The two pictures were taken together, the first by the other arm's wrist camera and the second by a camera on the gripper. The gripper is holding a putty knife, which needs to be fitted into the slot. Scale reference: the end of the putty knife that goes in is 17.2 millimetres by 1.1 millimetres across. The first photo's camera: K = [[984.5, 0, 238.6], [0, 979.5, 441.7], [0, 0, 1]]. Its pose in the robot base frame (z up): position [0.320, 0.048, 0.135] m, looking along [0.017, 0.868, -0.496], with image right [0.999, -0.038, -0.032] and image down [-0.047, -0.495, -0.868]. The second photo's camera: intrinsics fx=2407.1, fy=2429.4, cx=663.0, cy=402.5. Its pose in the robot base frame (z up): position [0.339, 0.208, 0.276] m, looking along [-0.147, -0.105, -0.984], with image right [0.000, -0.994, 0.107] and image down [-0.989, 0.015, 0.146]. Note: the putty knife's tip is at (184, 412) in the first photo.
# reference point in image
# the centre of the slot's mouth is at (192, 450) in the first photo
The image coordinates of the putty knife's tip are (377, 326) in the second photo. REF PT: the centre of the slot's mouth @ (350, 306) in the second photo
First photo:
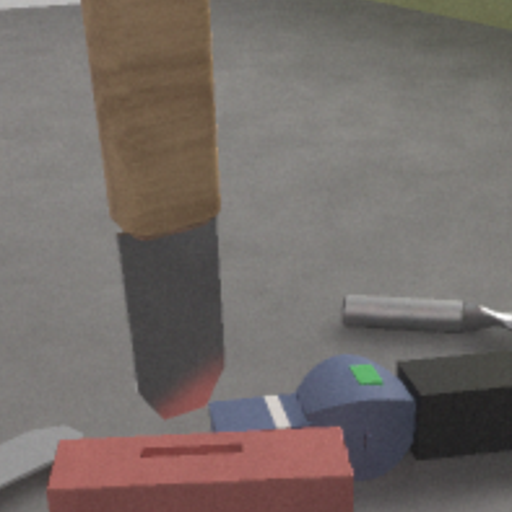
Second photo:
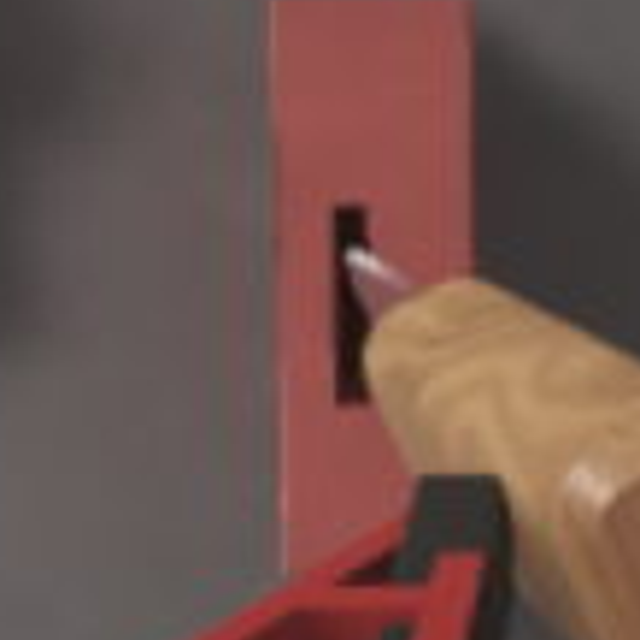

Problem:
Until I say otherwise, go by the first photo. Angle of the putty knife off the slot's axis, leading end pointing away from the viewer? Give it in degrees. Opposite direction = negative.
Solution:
10
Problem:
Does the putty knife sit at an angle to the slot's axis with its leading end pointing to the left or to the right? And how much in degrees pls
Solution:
right, 1°
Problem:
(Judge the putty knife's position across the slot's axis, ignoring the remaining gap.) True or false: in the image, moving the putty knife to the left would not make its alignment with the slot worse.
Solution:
False
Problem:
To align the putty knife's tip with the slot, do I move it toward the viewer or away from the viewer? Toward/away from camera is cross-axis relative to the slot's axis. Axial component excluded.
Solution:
away
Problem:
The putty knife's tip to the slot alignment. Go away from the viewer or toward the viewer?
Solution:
away
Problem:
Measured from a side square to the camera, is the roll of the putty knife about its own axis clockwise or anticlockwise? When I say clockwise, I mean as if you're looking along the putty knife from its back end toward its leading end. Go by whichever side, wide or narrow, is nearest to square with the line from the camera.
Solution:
anticlockwise
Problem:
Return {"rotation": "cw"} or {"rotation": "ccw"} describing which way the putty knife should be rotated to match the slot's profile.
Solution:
{"rotation": "cw"}
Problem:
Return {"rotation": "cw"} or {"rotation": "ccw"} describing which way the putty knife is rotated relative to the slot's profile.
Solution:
{"rotation": "ccw"}
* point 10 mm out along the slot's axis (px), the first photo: (189, 404)
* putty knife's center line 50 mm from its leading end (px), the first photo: (160, 157)
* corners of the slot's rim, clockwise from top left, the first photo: (141, 448), (242, 443), (243, 452), (140, 457)
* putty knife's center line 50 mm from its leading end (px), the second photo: (489, 411)
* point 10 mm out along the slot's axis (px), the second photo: (348, 318)
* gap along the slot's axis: 10 mm
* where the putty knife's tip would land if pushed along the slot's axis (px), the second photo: (378, 314)
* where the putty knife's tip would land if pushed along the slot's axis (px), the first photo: (187, 457)
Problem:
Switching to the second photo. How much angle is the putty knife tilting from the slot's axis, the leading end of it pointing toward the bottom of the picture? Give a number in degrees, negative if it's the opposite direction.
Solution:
-1
